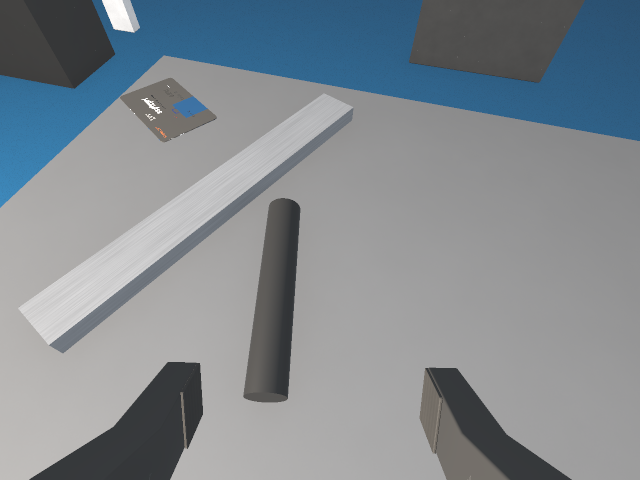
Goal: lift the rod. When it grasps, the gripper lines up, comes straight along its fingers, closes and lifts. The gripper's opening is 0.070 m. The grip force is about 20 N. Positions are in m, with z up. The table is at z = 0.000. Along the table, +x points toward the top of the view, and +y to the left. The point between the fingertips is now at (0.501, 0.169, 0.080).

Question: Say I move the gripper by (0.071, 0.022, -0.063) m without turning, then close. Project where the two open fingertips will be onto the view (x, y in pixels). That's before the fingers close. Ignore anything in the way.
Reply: (213, 285) and (335, 288)

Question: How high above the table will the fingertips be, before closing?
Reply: 0.017 m

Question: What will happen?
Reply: It's held firmly, and lifts cleanly.

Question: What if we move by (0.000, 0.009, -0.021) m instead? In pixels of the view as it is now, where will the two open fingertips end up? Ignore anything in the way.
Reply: (191, 403) and (383, 407)

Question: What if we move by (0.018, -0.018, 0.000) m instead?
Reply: (263, 335) and (464, 340)

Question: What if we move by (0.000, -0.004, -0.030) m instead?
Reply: (230, 408) and (412, 412)
